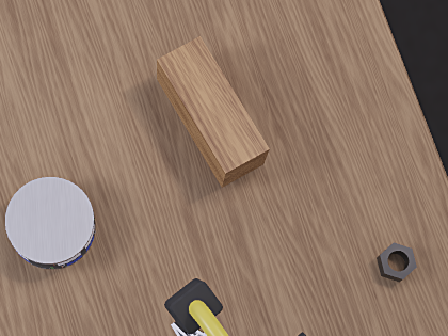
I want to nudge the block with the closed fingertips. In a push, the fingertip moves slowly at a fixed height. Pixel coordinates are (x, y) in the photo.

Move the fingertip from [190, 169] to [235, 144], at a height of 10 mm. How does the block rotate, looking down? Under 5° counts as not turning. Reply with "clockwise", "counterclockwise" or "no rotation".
counterclockwise
